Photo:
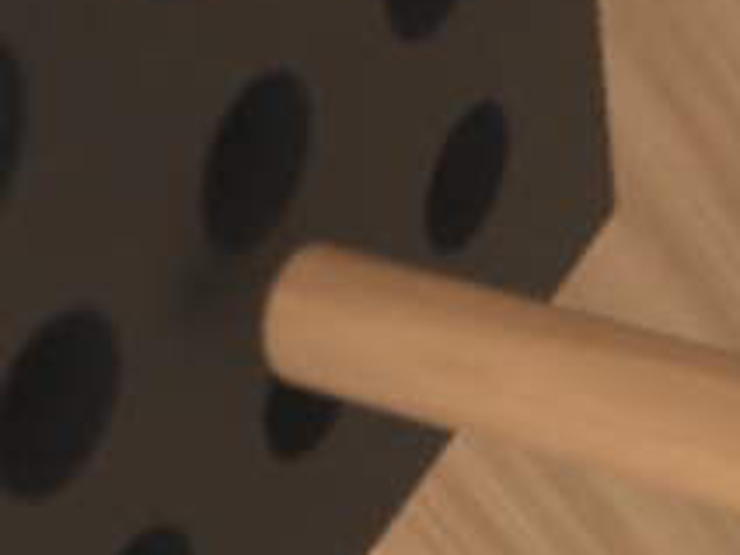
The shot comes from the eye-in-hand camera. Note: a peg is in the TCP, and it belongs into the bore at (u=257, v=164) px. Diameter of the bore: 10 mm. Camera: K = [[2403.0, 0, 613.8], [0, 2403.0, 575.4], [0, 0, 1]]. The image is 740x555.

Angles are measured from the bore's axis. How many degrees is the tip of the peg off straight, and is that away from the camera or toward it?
7°, away from the camera
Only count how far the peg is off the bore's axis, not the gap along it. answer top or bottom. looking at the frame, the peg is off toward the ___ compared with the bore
bottom
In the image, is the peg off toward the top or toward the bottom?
Bottom
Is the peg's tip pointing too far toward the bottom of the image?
Yes
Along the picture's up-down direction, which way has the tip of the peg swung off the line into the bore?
Downward
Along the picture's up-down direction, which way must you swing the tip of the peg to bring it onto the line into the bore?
Upward
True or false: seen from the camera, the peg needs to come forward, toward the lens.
True
